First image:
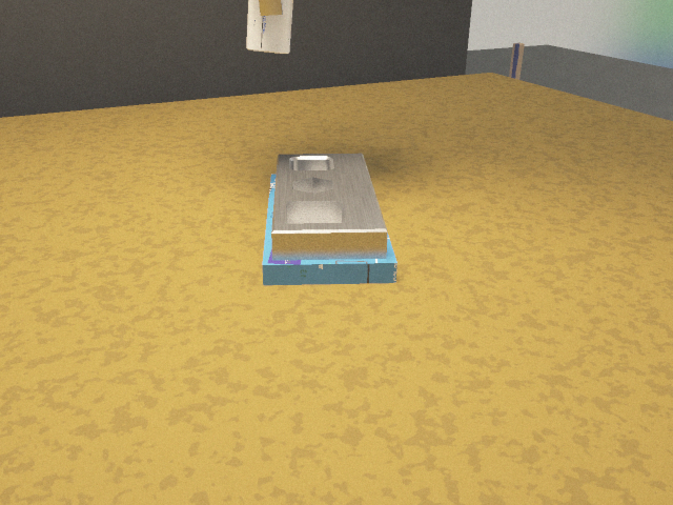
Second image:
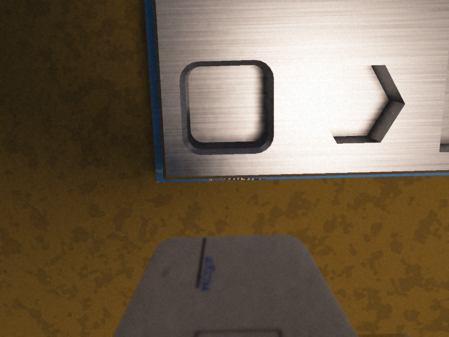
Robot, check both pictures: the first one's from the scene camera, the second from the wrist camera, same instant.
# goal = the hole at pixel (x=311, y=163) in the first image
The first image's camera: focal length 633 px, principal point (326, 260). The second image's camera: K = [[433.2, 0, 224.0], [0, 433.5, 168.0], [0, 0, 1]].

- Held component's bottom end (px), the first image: (268, 48)
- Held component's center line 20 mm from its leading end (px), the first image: (270, 20)
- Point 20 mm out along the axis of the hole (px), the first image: (311, 139)
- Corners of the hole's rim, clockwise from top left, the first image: (291, 157), (330, 156), (332, 169), (291, 169)
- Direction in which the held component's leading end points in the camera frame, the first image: [-0.10, 0.89, 0.45]
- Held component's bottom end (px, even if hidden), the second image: (231, 308)
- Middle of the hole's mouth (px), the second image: (227, 108)
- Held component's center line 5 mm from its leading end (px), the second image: (231, 319)
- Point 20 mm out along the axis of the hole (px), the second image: (227, 114)
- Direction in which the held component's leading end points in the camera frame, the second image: [0.00, -0.14, 0.99]
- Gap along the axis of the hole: 89.8 mm
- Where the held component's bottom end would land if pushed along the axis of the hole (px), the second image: (228, 187)
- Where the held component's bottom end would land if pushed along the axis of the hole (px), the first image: (272, 163)
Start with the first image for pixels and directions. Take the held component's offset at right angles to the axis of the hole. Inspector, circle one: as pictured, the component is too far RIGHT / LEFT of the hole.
Left
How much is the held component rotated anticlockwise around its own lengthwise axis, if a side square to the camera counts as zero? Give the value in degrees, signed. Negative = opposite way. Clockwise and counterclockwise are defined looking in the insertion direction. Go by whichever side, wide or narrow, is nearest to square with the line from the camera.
-2
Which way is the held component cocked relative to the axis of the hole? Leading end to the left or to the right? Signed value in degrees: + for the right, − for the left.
-6
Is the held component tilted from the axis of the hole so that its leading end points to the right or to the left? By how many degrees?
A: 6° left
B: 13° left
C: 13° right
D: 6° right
A
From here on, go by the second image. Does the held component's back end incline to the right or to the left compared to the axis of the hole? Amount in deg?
0°
